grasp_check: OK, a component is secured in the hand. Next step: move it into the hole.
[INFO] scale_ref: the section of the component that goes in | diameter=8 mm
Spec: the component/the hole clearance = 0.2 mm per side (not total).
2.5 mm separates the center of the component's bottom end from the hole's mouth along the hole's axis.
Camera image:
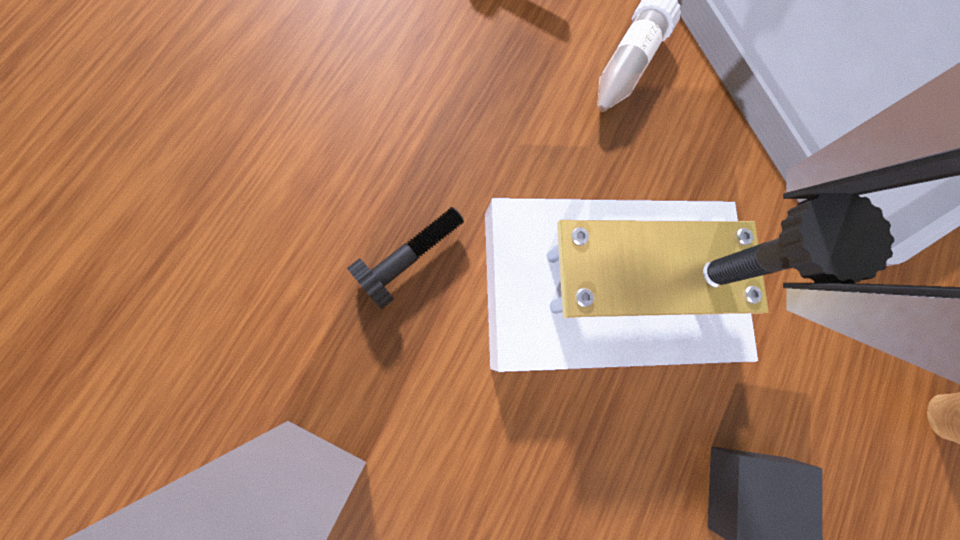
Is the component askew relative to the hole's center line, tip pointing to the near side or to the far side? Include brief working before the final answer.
Tip at (719, 272)
30 mm back along its center line: (794, 250)
If it were straight, that would be at (806, 249)
The difference has a component of 10.8 px to the near side
At about 3.72 px/mm, that's 10.8 / 3.72 = 2.9 mm
Its rear end leans asin(2.9 / 30) = 6° that way, so its tip points to the far side
Answer: Far side

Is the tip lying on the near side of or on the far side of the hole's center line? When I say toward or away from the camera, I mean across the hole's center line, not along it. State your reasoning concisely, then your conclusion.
Tip at (719, 272), hole at (716, 273)
Gap along the axis ≈ 2.5 mm
Pushed straight in, it lands at (713, 273)
Its miss has a component of 2.4 px to the near side
Scale that way ≈ 2.92 px/mm
Offset = 2.4 / 2.92 = 0.8 mm
Answer: Near side

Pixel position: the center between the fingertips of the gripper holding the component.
(811, 240)

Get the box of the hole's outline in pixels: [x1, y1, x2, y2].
[703, 260, 728, 286]

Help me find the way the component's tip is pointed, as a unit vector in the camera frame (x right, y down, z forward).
[-0.03, 0.18, 0.98]

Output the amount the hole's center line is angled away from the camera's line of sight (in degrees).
38°

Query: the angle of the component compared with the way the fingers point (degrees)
10°
